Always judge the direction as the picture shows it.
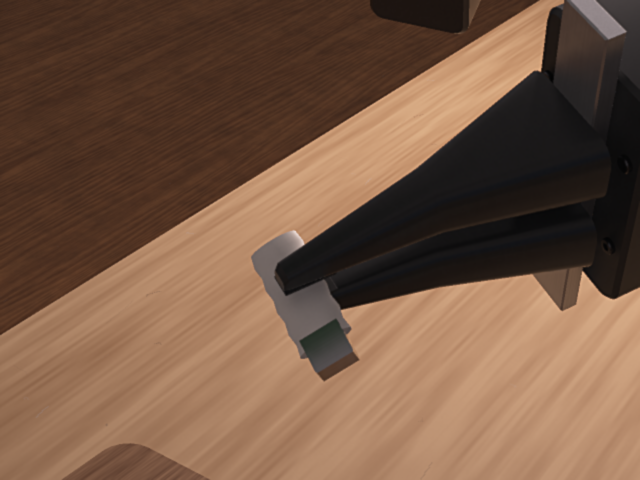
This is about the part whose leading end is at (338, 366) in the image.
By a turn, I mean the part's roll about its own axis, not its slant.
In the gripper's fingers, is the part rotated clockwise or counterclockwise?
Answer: Counterclockwise
